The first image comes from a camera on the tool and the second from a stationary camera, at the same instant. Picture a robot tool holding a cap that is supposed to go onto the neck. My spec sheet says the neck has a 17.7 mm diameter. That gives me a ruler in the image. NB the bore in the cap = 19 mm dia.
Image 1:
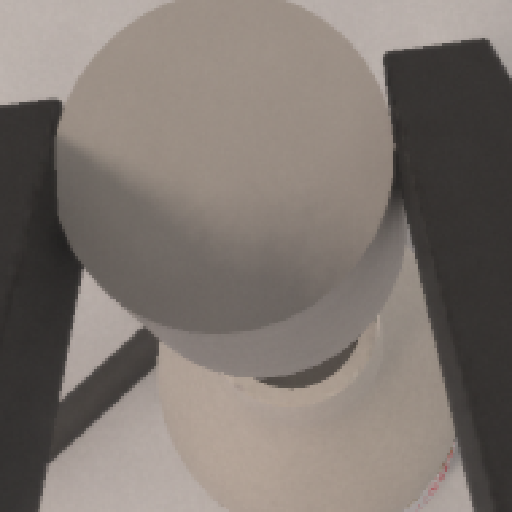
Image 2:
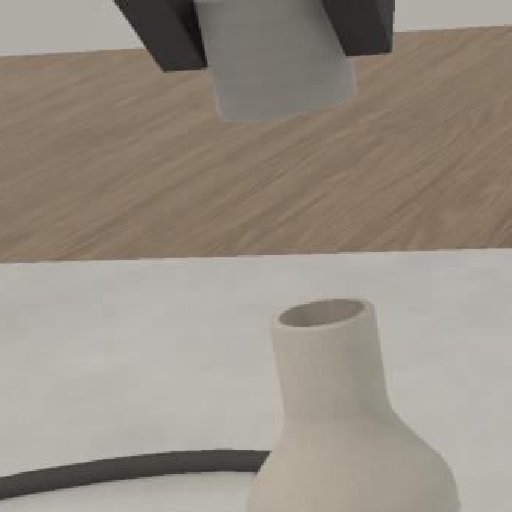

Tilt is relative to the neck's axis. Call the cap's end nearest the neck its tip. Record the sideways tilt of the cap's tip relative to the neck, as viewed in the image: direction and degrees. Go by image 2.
Right, 2°
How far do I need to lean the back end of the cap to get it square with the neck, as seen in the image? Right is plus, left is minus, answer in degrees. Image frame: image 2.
2°
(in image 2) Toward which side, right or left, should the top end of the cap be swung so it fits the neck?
right
